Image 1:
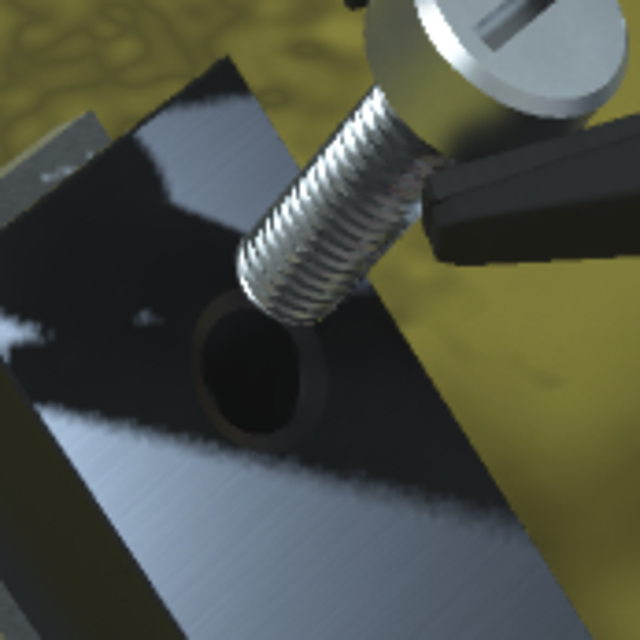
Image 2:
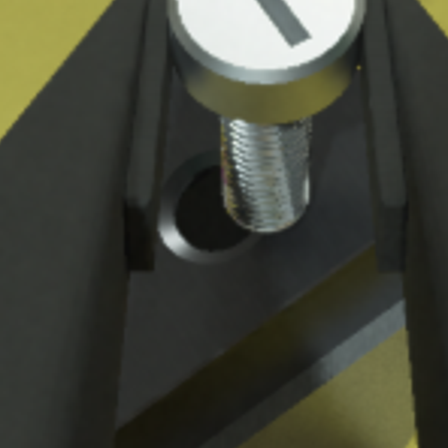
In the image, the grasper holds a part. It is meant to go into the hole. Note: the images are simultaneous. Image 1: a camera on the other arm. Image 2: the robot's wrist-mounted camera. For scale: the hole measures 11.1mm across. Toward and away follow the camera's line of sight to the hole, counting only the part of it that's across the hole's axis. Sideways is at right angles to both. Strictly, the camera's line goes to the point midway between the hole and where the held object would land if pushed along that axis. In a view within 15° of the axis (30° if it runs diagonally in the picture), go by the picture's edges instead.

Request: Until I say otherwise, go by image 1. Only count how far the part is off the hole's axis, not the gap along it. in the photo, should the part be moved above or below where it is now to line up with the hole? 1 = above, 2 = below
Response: 2
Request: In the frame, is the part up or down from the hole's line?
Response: It's up from the line in the frame.
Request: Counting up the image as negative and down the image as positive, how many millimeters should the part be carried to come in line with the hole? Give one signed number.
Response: +7 mm
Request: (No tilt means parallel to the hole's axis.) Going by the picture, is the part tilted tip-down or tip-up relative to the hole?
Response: tip-down
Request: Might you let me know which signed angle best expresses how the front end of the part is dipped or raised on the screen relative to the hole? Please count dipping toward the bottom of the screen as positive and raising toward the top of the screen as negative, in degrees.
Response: +18°
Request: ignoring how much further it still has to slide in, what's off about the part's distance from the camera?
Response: it's too far
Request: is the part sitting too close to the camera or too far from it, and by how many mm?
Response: too far from the camera, 3 mm
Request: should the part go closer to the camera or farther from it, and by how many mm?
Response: closer to the camera, 3 mm
